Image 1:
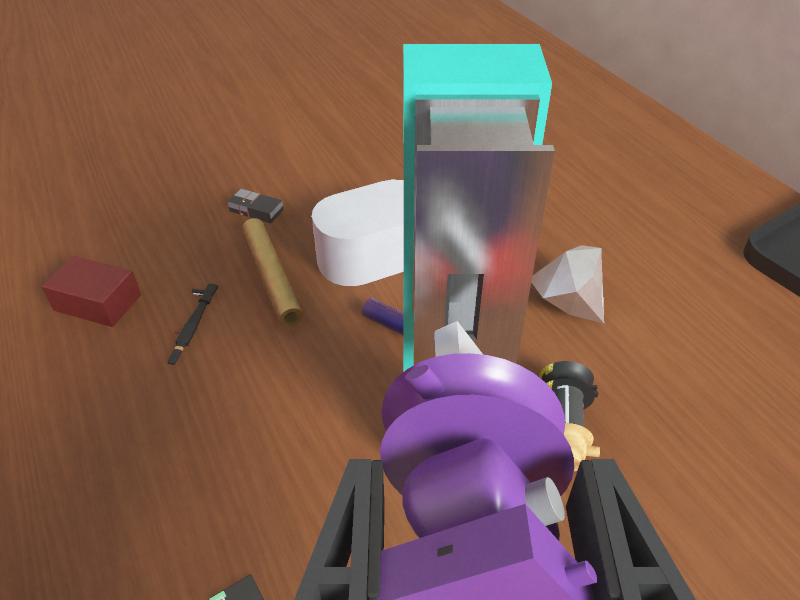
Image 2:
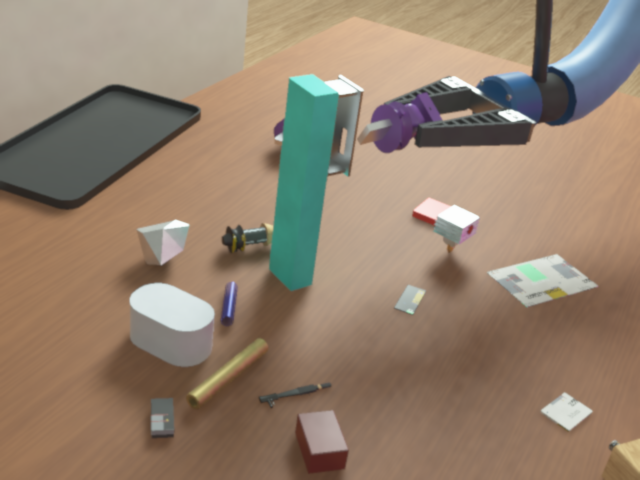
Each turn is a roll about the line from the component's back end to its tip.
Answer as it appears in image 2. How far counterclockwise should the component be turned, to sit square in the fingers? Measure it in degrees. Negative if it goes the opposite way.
32
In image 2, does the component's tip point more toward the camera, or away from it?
toward
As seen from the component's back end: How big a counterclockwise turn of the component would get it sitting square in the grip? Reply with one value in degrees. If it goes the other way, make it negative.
-32
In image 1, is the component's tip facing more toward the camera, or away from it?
away
